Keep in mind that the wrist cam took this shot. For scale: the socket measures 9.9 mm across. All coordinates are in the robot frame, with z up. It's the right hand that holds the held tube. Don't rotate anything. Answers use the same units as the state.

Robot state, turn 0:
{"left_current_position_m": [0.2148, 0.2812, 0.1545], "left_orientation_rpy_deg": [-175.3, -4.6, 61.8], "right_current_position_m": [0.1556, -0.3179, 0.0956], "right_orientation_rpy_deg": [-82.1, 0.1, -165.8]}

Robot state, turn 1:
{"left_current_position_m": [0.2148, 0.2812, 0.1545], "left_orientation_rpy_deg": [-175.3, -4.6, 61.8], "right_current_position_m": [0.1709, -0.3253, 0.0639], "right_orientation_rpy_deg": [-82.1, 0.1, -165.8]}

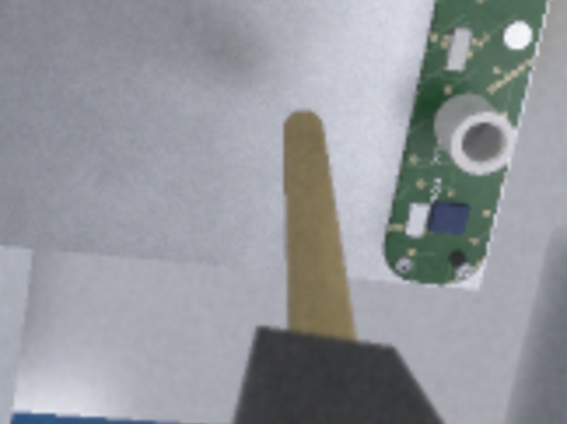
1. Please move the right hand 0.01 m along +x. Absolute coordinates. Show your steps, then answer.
Now at [0.1709, -0.3253, 0.0639]
Move by [0.0100, 0.0000, 0.0000]
x: 0.1709 + 0.0100 = 0.1809
y: -0.3253 + 0.0000 = -0.3253
z: 0.0639 + 0.0000 = 0.0639
=> [0.1809, -0.3253, 0.0639]
